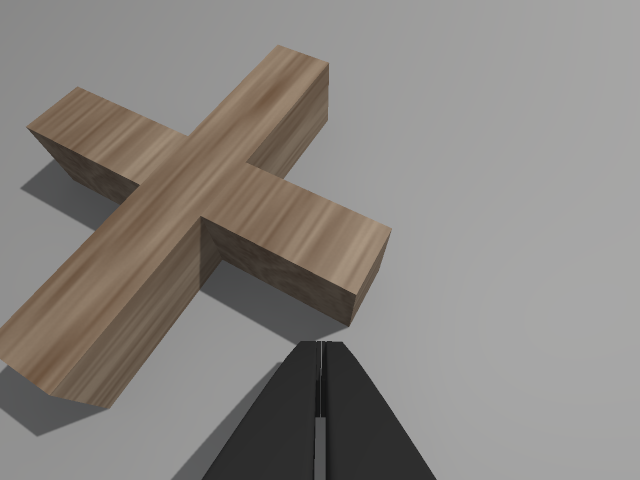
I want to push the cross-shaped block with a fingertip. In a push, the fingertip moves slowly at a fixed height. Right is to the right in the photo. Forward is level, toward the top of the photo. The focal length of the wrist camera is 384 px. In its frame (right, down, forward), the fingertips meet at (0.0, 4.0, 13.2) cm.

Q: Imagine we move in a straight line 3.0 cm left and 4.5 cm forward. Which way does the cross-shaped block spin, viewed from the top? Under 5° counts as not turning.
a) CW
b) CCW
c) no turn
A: b

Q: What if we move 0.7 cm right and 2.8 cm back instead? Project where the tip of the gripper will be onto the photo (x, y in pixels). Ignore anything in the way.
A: (344, 449)

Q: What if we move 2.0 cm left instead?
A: (264, 357)

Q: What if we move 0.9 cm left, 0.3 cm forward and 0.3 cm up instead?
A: (294, 345)
